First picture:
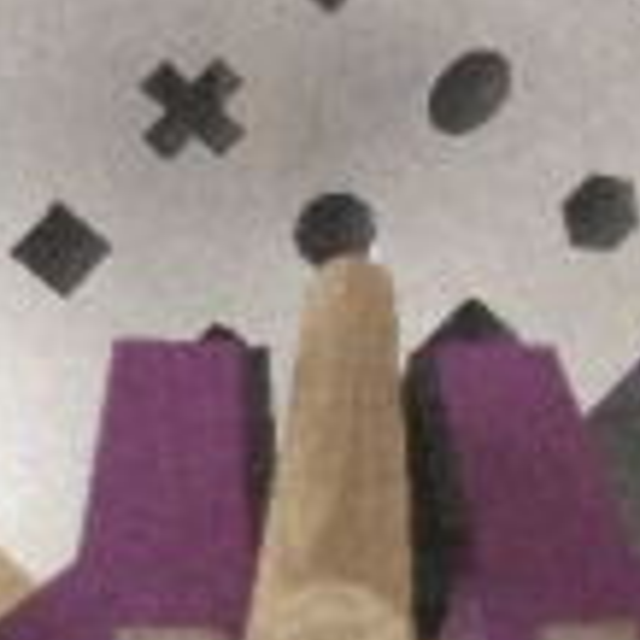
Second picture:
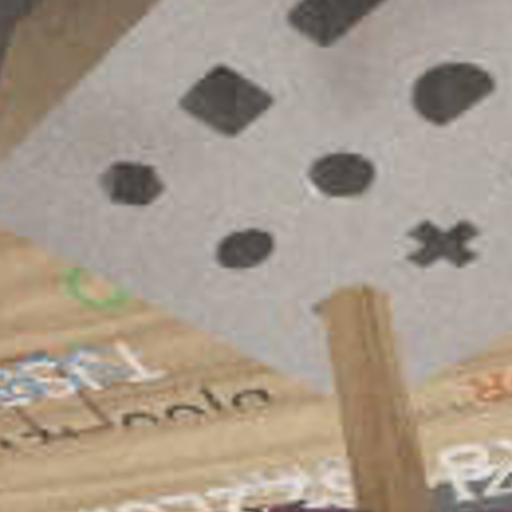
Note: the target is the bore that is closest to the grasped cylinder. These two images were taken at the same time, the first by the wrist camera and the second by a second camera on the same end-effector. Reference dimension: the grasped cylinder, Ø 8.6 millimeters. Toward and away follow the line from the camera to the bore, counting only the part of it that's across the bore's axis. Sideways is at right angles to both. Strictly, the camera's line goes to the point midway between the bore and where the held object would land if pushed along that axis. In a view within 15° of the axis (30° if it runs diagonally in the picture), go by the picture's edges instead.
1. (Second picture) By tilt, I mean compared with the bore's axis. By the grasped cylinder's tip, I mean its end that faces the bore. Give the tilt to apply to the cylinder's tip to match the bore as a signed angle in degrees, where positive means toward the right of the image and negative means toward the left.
+8°
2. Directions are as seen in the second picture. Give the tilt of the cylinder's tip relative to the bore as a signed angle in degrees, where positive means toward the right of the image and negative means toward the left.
-8°
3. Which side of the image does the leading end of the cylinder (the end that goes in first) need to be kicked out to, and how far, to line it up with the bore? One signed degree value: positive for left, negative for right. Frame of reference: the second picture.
-8°
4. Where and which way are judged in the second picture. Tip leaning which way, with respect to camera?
Toward the camera.
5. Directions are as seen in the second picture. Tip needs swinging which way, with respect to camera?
Away from the camera.
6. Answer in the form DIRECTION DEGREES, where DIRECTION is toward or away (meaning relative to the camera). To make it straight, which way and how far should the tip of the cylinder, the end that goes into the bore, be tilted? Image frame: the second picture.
away 7
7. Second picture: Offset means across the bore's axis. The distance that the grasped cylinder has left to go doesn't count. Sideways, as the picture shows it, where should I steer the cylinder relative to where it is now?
Further left
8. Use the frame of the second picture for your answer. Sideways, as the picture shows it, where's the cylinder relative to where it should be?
Too far right
